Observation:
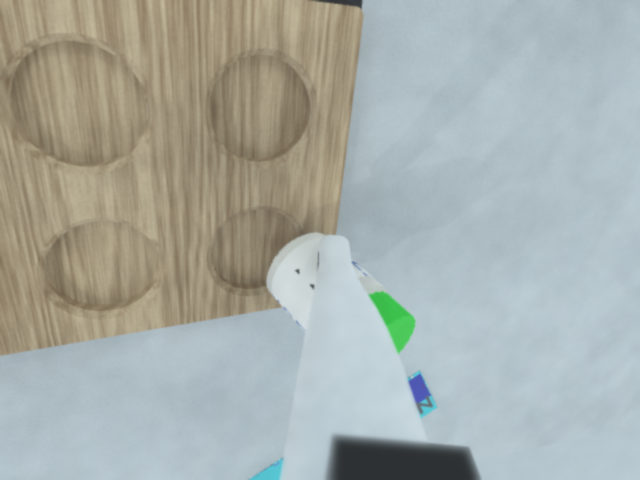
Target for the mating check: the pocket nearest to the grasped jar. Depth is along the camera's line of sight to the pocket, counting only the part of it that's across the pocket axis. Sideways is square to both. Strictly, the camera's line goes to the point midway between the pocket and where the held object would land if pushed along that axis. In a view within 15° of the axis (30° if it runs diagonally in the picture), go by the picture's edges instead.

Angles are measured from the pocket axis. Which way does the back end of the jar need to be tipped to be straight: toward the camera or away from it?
The back end needs to be tipped toward the camera.
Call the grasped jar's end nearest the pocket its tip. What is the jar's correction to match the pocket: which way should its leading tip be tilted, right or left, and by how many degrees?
Right, 8 degrees
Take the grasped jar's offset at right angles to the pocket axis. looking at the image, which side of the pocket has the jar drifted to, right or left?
right
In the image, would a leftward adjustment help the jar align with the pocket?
Yes
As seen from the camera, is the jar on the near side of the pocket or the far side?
far
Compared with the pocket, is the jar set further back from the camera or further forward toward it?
Further back
